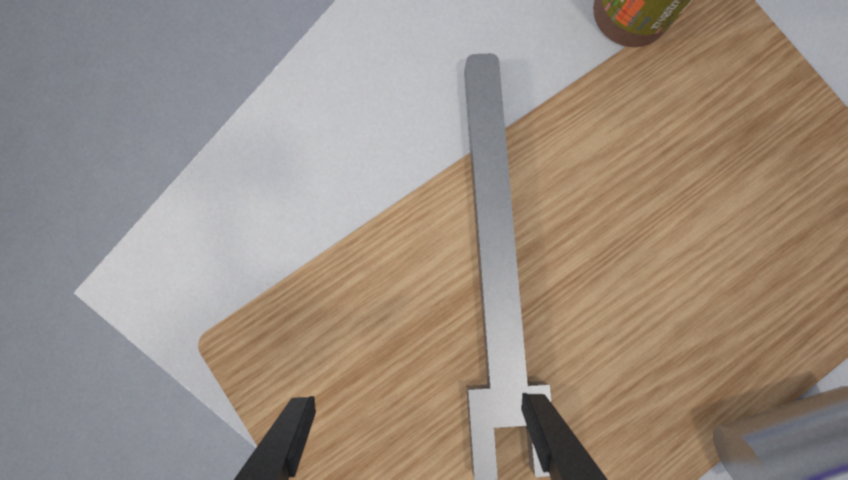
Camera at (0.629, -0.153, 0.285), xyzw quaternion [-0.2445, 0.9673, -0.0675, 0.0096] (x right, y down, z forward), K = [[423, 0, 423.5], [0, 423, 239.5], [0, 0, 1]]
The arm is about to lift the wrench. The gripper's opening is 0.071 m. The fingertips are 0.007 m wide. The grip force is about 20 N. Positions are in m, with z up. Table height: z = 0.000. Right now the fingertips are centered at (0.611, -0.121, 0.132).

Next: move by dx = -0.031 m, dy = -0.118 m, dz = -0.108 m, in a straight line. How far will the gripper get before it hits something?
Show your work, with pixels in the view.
Path of the gripper's tip: (418, 402) to (551, 213)
Height above the table: 0.132 m to 0.025 m
Nothing is in the way.
Answer: All the way
